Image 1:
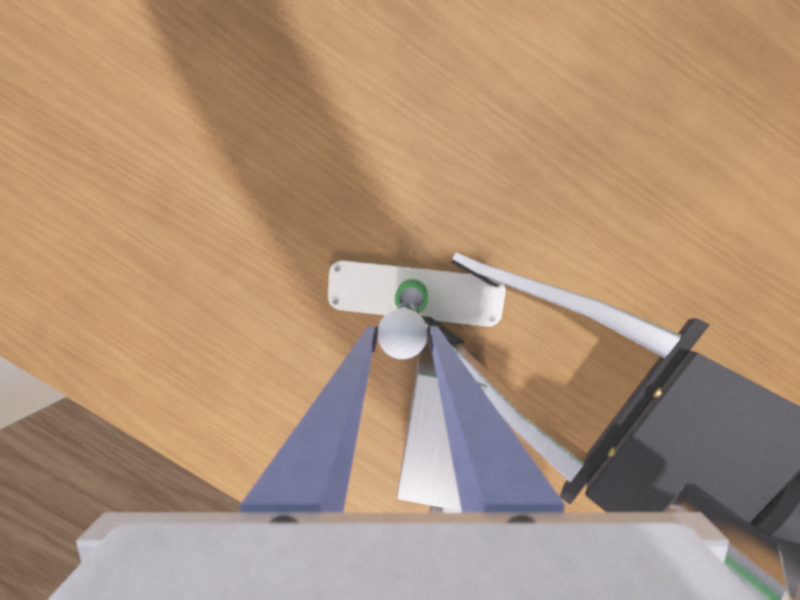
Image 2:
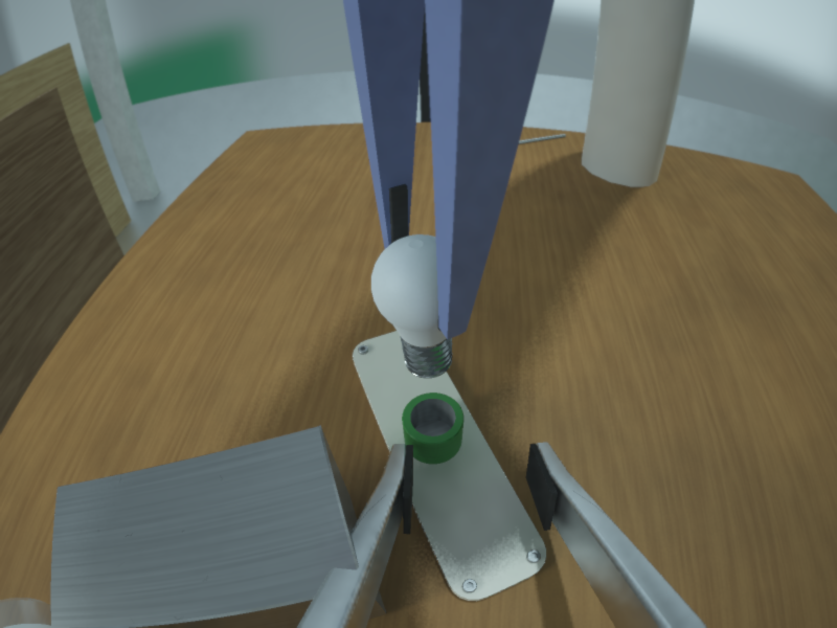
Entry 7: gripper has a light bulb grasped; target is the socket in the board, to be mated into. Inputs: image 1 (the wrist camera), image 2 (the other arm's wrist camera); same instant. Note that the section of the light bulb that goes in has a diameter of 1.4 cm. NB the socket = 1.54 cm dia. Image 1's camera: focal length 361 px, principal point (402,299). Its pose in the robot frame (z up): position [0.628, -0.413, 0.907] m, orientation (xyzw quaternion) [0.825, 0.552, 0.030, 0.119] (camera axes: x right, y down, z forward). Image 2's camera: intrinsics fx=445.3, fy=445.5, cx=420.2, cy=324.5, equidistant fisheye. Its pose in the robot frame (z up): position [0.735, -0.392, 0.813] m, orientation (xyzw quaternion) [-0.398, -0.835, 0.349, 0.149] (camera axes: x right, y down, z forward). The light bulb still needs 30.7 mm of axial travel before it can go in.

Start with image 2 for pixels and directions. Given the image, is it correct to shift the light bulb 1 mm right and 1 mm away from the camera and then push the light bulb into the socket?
No. Swing the light bulb's back end 3 degrees right, pivoting on its leading end. Then make that move, and slide it straight in.

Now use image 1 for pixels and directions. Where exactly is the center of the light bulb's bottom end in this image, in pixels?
(407,314)

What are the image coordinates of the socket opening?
(410,299)

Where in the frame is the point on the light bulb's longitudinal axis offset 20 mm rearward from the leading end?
(404,326)

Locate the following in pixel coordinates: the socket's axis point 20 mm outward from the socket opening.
(408,307)

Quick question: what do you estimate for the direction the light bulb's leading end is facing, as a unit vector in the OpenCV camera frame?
[0.10, -0.28, 0.96]

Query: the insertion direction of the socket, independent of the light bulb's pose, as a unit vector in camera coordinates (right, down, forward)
[0.08, -0.23, 0.97]

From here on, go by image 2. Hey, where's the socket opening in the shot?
(432,416)

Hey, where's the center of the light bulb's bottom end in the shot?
(428,360)

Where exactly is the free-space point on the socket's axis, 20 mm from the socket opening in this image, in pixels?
(432,381)

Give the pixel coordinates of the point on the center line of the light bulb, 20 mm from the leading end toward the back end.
(423,310)

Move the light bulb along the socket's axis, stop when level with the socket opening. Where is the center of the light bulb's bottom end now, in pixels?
(430,418)

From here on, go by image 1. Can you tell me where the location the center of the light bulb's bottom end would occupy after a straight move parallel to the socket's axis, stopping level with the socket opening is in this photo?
(410,301)
